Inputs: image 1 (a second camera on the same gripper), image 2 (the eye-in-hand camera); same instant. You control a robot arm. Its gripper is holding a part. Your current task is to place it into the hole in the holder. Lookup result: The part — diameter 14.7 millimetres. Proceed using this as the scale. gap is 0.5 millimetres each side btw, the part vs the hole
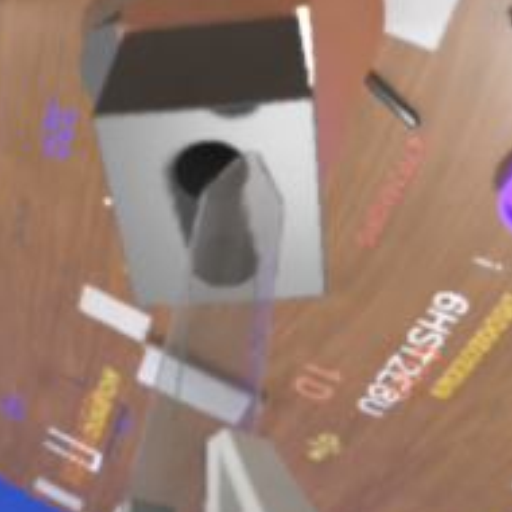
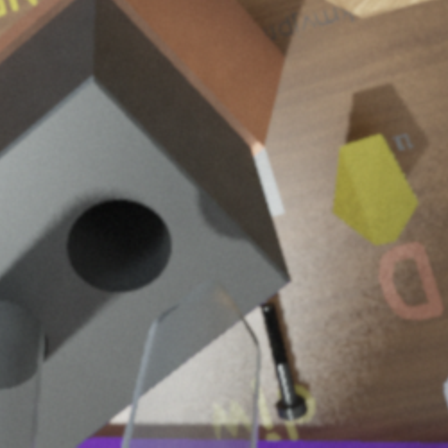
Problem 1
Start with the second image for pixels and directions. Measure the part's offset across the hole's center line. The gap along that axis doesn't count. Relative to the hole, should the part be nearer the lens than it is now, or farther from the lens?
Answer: Nearer
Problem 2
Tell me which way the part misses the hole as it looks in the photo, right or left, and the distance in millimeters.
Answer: Right, 12.7 millimeters
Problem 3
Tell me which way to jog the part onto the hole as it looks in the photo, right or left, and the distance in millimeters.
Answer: Left, 12.7 millimeters
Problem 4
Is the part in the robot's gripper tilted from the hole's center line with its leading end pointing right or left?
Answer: Right
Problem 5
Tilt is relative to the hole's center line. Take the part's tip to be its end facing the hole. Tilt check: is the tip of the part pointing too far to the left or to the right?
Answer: right
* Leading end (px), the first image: (251, 157)
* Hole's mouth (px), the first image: (211, 171)
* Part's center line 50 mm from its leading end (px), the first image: (209, 381)
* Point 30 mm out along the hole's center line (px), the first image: (202, 265)
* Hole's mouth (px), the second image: (119, 246)
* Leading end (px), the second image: (212, 291)
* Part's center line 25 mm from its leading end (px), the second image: (193, 418)
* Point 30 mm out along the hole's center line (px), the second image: (122, 385)
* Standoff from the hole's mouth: 10.0 mm
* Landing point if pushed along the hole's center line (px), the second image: (205, 250)
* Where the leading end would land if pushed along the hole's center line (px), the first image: (251, 130)
